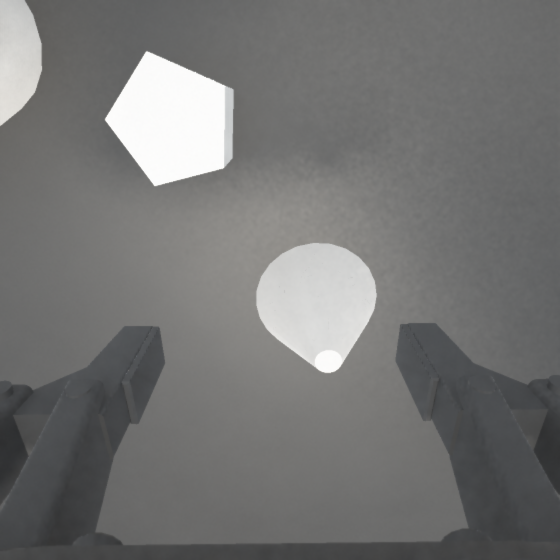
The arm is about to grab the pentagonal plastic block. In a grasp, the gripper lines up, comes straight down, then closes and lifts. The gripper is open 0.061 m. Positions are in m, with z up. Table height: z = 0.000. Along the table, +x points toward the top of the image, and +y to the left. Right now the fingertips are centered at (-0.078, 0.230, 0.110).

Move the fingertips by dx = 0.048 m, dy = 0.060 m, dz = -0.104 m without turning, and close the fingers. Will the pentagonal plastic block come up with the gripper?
No

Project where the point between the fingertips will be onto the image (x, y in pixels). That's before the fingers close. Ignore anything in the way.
(147, 126)

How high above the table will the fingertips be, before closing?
0.007 m
